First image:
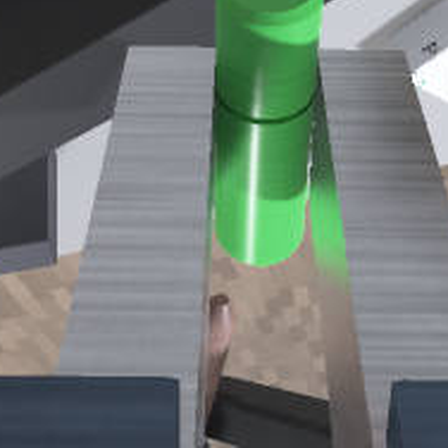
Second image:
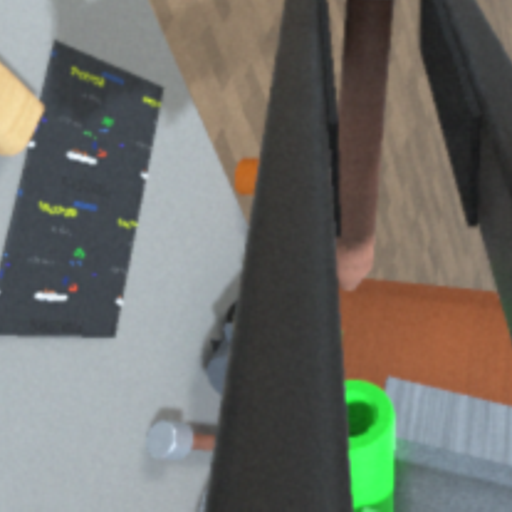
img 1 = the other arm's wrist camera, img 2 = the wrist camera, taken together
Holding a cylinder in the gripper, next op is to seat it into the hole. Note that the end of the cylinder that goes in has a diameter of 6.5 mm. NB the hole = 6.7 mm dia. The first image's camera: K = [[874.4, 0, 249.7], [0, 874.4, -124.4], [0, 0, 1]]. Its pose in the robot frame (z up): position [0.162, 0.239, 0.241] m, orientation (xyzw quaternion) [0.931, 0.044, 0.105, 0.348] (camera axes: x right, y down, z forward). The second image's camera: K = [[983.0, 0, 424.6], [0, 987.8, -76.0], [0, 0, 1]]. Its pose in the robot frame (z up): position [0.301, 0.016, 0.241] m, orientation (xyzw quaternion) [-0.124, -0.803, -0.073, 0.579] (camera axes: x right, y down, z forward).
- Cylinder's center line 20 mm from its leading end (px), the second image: (357, 160)
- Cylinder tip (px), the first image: (222, 299)
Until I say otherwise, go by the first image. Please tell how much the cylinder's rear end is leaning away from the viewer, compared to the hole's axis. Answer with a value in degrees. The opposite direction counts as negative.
-3
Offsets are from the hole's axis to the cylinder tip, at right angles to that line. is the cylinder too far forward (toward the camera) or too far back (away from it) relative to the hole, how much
too far back, 1.1 mm
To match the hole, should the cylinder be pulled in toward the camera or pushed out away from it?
Pulled in
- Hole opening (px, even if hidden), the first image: (259, 227)
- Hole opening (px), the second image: (351, 413)
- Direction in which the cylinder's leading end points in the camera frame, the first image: [0.19, -0.86, -0.47]
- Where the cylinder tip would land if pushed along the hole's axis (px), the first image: (222, 219)
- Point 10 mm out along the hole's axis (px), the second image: (350, 363)
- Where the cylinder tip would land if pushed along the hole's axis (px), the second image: (349, 383)
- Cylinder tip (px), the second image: (348, 286)
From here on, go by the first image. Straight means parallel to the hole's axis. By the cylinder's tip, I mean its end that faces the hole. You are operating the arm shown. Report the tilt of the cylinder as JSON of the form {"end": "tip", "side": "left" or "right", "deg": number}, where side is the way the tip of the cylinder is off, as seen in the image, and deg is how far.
{"end": "tip", "side": "right", "deg": 10}
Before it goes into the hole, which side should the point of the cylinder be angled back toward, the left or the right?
It should be angled back toward the left.
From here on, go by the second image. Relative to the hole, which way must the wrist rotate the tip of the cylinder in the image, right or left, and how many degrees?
Right, 5 degrees
